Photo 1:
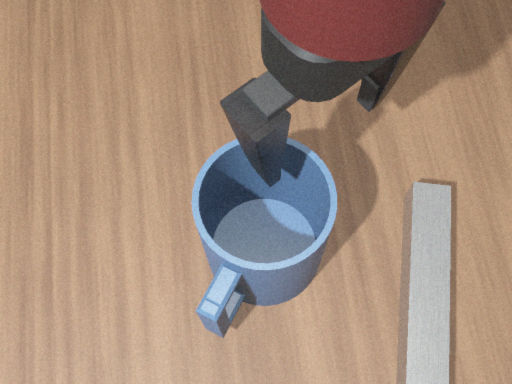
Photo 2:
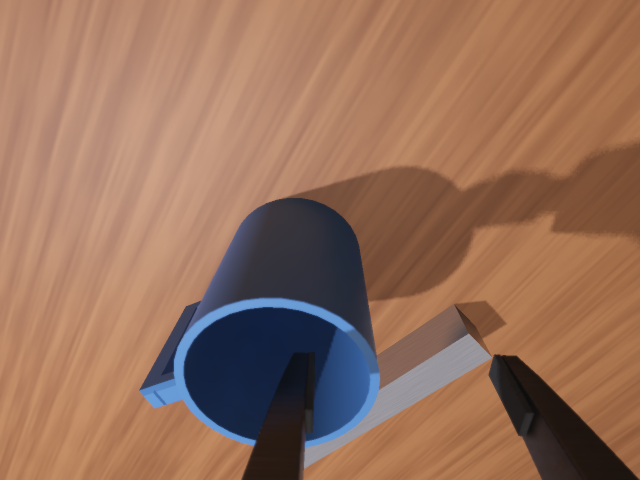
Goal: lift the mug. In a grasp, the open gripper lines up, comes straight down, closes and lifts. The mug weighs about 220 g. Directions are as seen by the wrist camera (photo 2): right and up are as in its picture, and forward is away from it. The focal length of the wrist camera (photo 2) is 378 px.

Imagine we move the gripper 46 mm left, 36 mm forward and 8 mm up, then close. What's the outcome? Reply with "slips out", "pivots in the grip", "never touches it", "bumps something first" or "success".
bumps something first

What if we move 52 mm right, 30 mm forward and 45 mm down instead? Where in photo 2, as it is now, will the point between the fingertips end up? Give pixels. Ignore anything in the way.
[506, 443]

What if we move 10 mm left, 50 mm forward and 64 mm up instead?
[359, 200]

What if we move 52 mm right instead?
[546, 363]

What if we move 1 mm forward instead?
[402, 362]

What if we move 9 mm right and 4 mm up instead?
[426, 351]

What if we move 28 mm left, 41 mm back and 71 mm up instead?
[325, 135]

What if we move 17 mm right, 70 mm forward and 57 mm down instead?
[406, 425]

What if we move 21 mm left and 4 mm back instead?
[345, 366]
